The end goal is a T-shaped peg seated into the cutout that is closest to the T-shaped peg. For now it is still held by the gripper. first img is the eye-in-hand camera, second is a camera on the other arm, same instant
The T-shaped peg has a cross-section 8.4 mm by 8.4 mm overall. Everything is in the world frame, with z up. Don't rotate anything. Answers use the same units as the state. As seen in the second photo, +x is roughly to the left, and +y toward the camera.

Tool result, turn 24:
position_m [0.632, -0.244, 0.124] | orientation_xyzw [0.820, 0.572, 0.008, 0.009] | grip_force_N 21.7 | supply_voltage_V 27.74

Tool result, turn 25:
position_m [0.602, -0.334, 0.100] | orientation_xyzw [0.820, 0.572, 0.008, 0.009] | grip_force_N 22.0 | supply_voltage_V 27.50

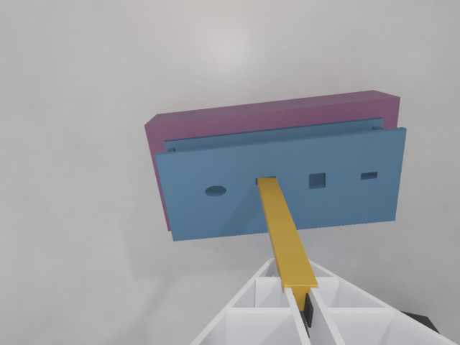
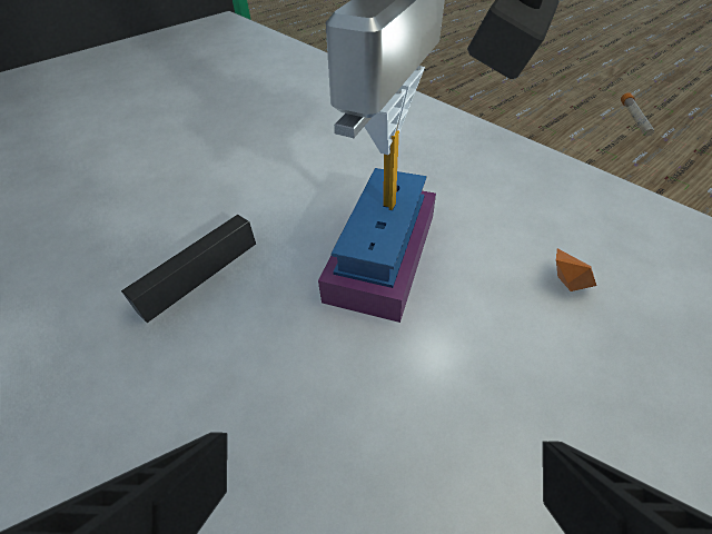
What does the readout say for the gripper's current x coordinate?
0.602 m
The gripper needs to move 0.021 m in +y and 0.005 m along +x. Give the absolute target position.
[0.607, -0.313, 0.100]
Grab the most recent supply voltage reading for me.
27.50 V
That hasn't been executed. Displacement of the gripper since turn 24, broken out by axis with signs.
[-0.030, -0.090, -0.024]
